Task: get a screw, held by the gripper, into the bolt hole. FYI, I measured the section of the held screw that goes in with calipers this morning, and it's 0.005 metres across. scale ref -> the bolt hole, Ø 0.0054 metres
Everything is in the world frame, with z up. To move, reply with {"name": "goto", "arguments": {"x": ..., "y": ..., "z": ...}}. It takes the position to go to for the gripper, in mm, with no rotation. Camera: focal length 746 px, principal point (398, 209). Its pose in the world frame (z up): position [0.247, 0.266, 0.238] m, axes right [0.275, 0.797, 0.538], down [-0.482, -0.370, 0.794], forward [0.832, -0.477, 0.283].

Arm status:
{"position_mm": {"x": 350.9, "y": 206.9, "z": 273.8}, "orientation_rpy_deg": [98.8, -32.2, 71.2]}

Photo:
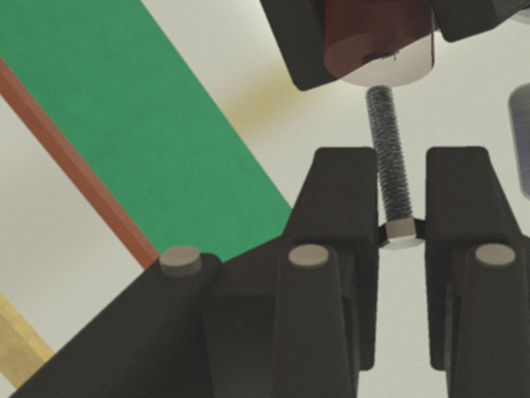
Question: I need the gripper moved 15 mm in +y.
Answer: {"name": "goto", "arguments": {"x": 350.9, "y": 221.9, "z": 273.8}}
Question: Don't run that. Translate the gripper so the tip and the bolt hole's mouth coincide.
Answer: {"name": "goto", "arguments": {"x": 351.3, "y": 209.8, "z": 269.7}}
